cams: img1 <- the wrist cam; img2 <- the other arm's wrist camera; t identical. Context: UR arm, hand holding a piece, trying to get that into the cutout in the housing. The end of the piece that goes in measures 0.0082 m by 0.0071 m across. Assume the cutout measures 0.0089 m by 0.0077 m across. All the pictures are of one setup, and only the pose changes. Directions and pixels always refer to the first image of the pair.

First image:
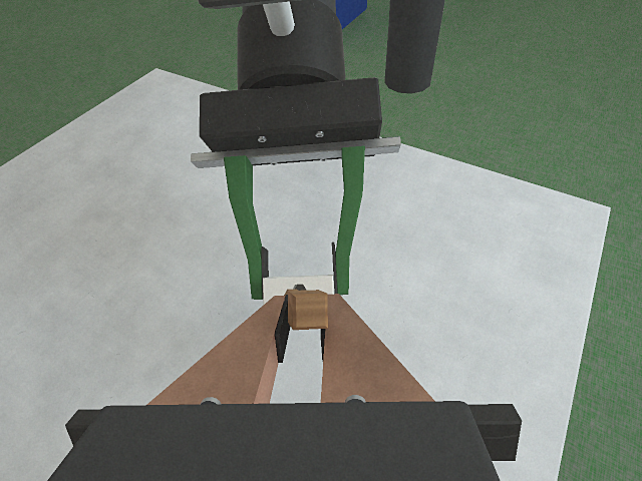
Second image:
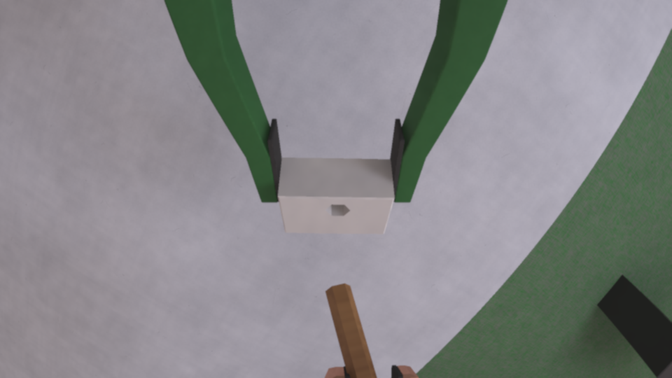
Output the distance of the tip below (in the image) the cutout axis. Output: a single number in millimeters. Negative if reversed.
0.1
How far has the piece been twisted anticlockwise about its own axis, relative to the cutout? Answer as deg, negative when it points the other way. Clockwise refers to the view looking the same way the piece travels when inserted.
-1
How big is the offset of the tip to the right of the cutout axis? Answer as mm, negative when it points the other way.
0.0
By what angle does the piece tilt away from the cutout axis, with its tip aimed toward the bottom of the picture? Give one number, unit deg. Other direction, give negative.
1

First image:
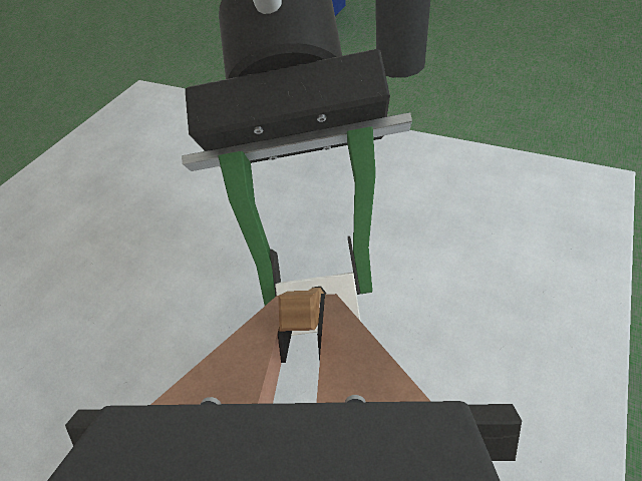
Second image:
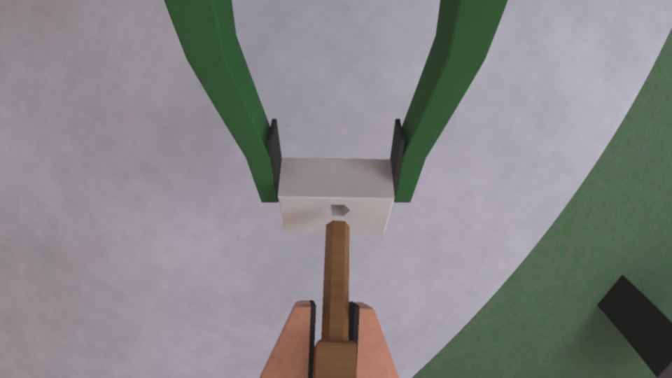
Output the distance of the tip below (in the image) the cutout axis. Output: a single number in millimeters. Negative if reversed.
-0.2
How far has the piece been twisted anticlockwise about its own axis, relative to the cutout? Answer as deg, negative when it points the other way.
-6
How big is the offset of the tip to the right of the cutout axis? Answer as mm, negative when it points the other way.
0.0
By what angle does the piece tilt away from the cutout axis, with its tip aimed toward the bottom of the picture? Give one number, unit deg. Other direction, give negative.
0

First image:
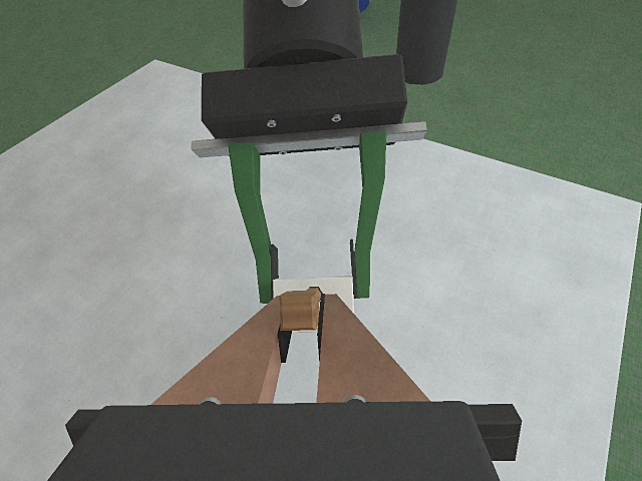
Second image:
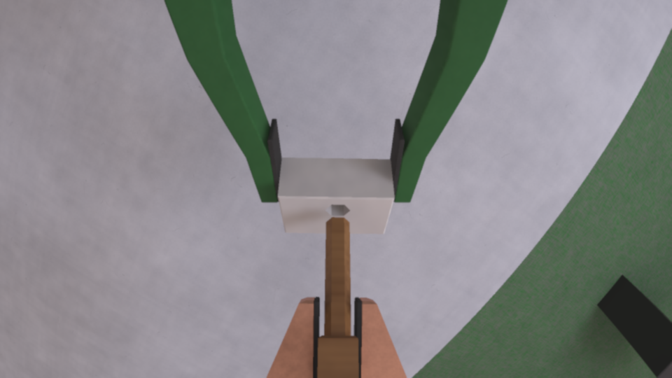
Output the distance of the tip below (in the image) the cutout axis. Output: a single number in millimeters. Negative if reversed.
0.0
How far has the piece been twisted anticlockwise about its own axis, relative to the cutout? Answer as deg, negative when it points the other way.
0
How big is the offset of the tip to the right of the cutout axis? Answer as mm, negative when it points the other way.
0.0
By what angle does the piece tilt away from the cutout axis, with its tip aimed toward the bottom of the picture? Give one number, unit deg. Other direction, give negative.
0

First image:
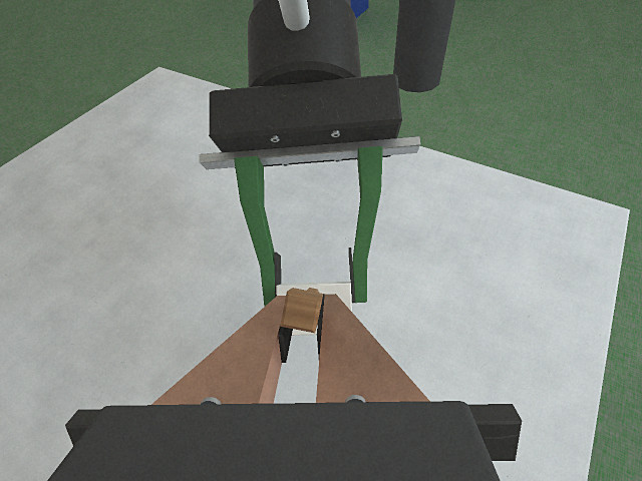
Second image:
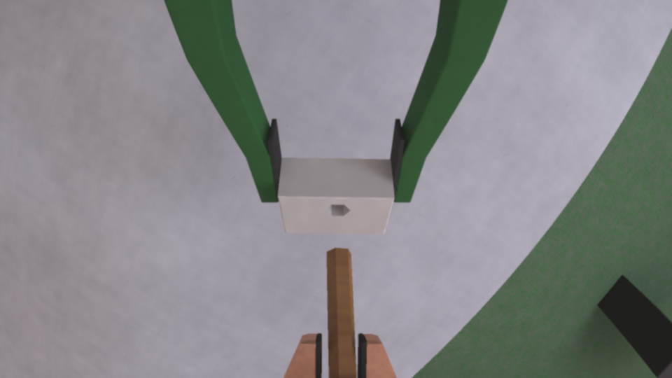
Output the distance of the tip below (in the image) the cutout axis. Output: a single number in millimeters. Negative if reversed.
-3.7
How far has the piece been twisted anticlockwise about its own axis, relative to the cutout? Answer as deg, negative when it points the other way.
-13
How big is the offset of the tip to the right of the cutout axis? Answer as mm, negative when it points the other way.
0.1
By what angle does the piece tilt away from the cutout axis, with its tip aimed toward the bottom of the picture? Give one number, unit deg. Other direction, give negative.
0
